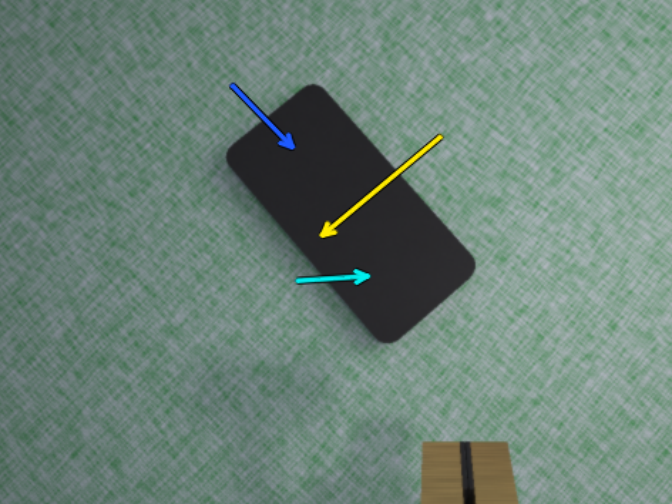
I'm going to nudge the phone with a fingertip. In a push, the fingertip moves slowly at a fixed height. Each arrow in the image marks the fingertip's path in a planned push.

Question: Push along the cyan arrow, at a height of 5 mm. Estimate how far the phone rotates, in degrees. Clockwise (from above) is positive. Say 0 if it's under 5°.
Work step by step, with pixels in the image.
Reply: The push goes from (297, 280) to (367, 276).
In the image, it goes mostly right.
The center of mass is at (350, 212).
The push's line passes below the center of mass.
Pushing right, below the center of mass, turns it counterclockwise.
Answer: -21
